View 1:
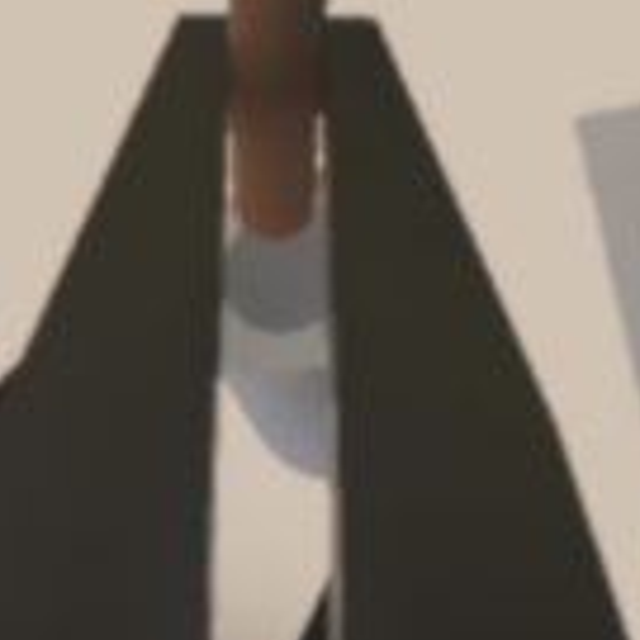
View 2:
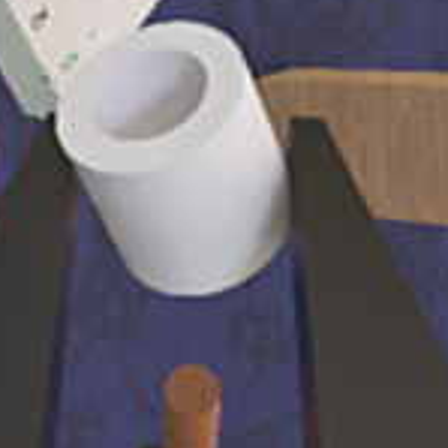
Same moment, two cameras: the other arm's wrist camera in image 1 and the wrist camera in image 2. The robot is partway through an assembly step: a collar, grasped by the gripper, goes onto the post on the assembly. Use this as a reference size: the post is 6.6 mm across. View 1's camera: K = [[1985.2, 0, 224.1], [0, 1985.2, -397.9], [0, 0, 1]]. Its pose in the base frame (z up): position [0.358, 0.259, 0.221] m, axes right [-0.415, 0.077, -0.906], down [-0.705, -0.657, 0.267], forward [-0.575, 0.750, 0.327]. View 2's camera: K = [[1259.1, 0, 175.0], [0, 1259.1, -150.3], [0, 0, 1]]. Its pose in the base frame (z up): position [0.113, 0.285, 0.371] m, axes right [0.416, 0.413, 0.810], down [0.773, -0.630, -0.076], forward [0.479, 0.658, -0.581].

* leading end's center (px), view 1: (288, 266)
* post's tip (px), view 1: (273, 199)
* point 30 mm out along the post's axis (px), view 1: (270, 337)
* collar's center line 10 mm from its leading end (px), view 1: (319, 322)
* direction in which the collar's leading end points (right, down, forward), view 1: [-0.30, -0.72, -0.62]
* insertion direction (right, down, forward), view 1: [-0.01, -0.64, -0.77]
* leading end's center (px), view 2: (207, 216)
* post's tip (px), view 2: (192, 390)
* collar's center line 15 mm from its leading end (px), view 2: (164, 126)
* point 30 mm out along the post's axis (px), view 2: (202, 225)
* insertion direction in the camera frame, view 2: [-0.03, 0.82, 0.57]
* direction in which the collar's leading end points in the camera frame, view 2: [0.31, 0.79, 0.54]
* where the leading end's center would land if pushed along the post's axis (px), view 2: (198, 353)
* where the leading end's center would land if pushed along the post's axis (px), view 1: (293, 143)
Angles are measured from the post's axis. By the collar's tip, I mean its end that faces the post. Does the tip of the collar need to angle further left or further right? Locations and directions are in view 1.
Further right
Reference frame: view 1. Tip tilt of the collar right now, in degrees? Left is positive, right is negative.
+18°
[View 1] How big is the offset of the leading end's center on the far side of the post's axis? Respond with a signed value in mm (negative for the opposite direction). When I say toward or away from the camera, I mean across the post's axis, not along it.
5
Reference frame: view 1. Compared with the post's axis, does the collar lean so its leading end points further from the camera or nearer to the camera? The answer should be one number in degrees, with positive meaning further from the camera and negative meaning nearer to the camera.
8
